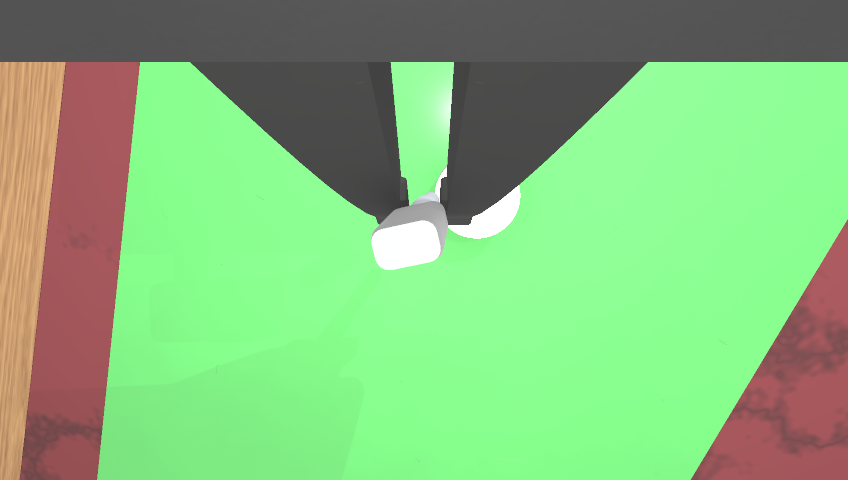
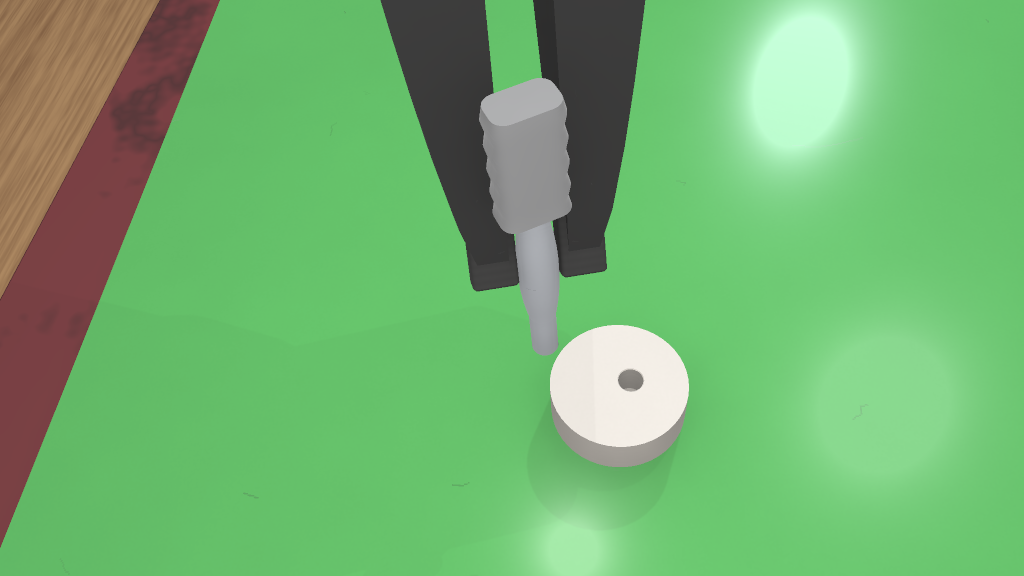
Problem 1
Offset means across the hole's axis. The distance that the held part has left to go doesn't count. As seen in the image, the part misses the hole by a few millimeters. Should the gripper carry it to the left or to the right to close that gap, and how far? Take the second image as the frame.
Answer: To the right, 21.6 mm
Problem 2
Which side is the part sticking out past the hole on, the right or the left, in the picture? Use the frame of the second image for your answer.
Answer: left
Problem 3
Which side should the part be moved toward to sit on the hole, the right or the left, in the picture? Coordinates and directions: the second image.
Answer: right
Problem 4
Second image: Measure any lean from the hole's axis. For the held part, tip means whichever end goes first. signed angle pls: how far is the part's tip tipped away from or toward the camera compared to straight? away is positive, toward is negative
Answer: -3°
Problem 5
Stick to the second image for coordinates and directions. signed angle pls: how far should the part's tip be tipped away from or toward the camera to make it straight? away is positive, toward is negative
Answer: +3°
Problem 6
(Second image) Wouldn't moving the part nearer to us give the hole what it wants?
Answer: No
